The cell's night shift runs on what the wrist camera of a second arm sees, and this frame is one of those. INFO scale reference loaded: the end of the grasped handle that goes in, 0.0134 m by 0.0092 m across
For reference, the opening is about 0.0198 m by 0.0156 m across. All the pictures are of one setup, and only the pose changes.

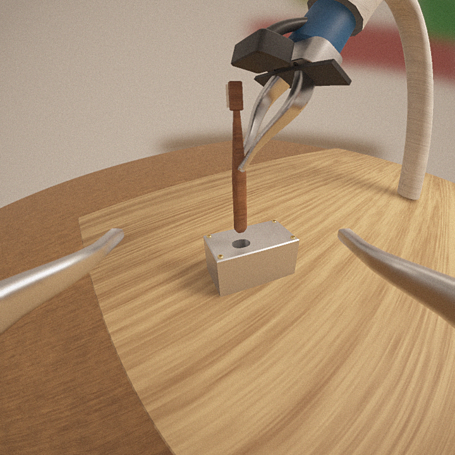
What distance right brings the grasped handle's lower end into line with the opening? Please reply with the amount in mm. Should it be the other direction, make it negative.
0.0
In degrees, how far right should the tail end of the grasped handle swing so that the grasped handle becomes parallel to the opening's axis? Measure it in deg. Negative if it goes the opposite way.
0.0

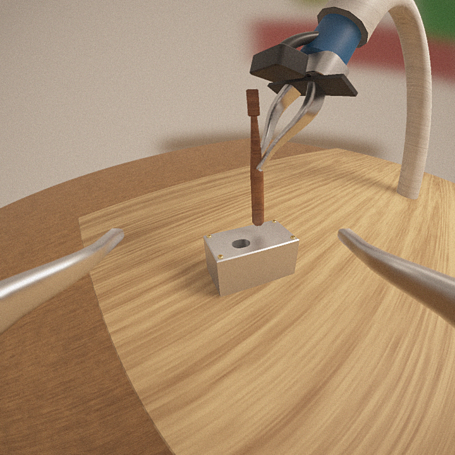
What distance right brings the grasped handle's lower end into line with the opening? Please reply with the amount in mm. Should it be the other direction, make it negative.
-18.6
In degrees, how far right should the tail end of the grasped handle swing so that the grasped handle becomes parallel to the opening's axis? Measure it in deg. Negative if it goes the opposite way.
1.9

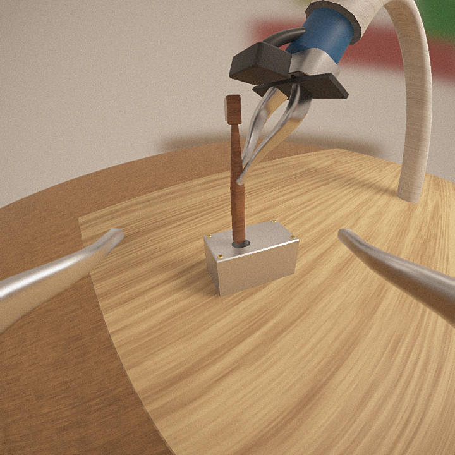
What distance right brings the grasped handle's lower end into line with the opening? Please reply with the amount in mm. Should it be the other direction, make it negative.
1.9
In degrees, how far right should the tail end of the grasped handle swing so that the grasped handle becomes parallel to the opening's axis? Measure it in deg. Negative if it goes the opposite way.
0.0

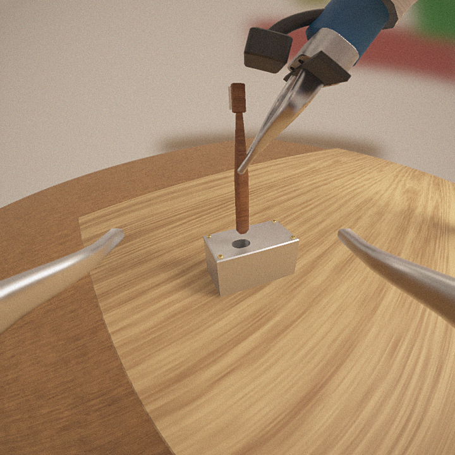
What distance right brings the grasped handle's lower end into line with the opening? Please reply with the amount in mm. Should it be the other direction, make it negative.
-2.0
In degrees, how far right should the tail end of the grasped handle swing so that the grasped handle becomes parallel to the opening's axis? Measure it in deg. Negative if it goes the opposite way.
-0.1

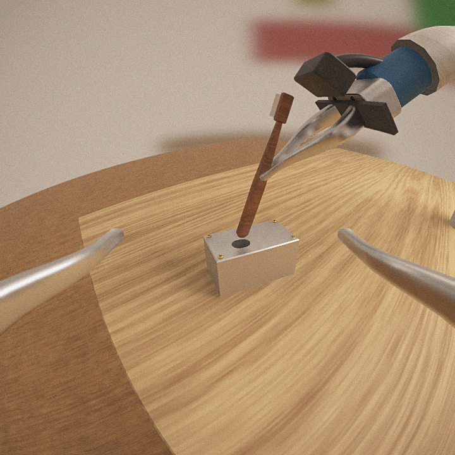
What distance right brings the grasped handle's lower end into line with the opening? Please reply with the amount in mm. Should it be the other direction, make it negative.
-0.4
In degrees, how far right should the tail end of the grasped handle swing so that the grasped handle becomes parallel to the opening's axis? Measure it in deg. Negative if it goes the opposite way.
-17.7

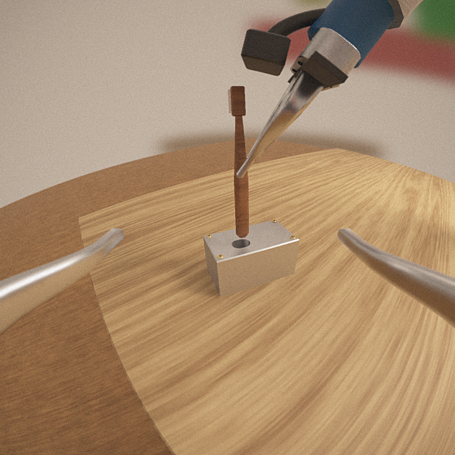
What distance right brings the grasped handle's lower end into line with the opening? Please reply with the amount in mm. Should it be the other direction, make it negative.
-1.7
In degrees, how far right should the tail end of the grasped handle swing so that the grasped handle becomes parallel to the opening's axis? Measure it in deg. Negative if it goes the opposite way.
0.0

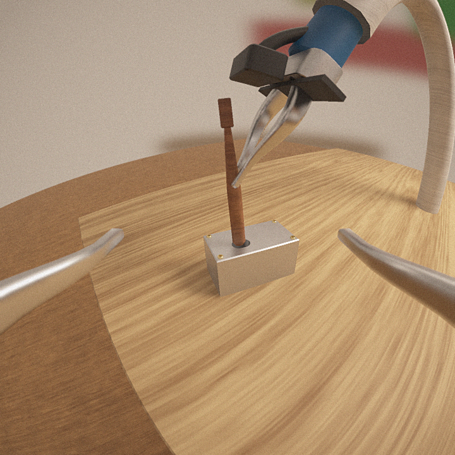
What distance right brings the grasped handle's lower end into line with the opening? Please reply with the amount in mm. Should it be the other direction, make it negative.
1.8
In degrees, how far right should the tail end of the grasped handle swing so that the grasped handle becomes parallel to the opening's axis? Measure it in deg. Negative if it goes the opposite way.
3.2

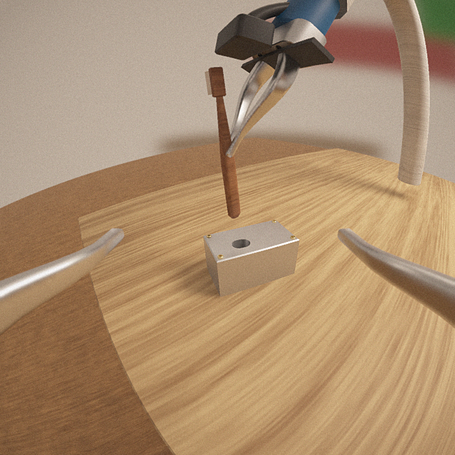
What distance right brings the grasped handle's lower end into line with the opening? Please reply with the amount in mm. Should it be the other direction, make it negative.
5.5
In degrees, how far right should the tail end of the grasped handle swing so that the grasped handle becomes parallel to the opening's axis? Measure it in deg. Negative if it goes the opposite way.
3.9
